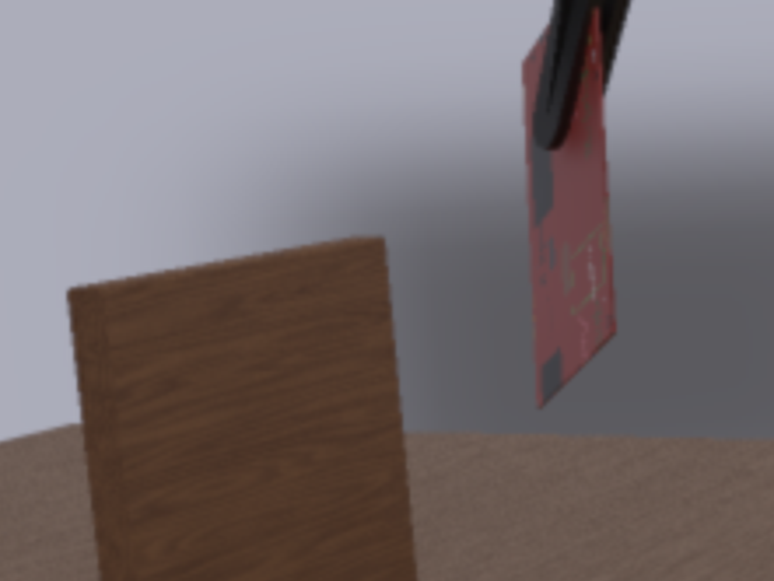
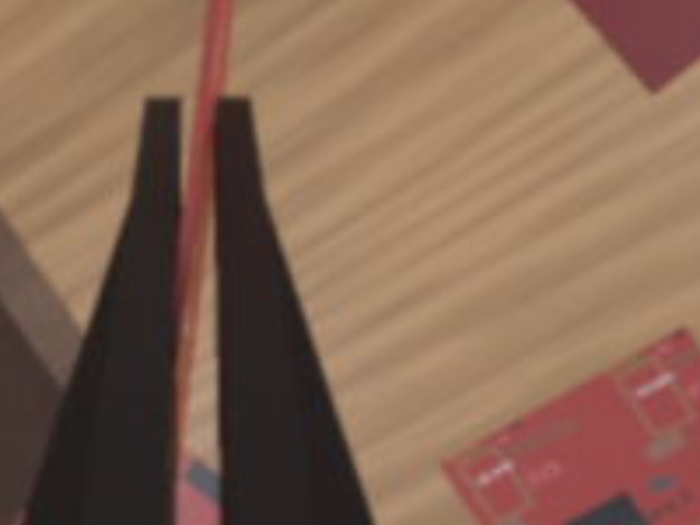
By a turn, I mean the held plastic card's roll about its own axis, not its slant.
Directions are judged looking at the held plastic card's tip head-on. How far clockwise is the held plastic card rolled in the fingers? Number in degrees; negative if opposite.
-7

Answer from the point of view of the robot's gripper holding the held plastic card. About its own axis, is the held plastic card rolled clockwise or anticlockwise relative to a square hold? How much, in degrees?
7° clockwise

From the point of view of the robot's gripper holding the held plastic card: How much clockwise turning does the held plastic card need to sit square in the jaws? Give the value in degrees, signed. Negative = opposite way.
-7

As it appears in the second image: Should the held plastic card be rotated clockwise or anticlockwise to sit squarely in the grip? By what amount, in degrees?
7° anticlockwise
